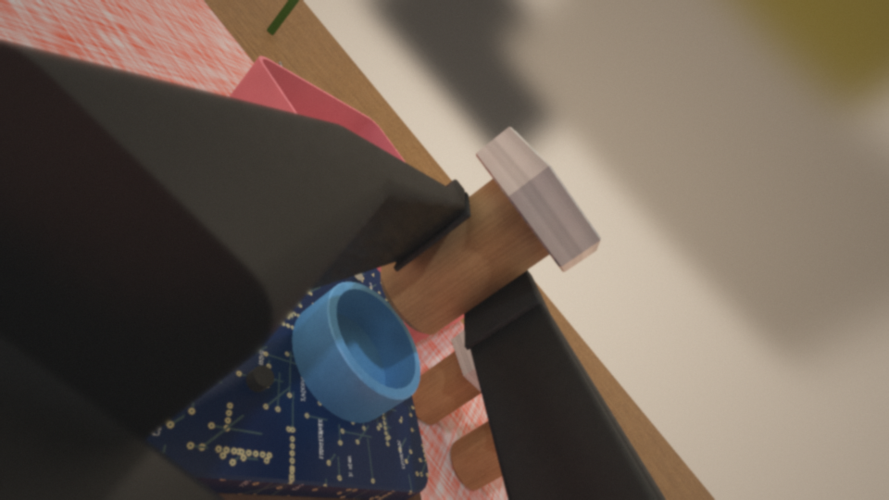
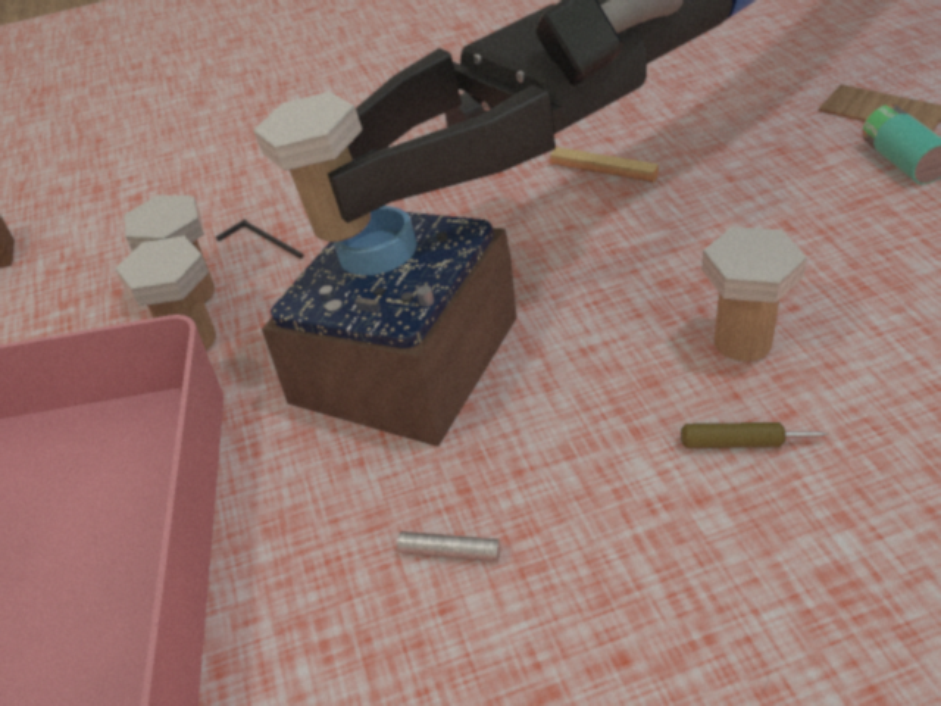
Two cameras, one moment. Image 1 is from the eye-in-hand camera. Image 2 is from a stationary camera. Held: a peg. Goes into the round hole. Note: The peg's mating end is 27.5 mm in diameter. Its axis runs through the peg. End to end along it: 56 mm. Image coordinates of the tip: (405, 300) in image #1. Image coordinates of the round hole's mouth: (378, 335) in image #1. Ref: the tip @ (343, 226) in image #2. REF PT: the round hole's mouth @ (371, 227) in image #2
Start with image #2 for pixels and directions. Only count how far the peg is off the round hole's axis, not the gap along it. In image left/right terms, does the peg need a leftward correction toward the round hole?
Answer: No
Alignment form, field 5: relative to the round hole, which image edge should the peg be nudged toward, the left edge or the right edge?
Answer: Right edge
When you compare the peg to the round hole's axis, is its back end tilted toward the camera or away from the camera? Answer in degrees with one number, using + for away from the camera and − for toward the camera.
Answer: -1
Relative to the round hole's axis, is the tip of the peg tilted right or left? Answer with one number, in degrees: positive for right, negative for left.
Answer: +2
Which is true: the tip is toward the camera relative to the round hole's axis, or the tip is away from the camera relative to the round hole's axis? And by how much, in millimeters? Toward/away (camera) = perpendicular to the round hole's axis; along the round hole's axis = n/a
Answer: 5 mm toward
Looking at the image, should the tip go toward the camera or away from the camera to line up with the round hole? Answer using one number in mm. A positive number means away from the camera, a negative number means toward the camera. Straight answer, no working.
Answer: +5
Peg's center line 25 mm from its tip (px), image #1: (468, 254)
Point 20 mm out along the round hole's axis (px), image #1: (432, 298)
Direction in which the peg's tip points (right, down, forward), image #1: [-0.78, 0.58, 0.21]
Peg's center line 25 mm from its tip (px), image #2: (326, 180)
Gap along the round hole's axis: 8 mm
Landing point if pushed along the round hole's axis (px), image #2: (347, 240)
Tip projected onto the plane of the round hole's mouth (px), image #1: (387, 313)
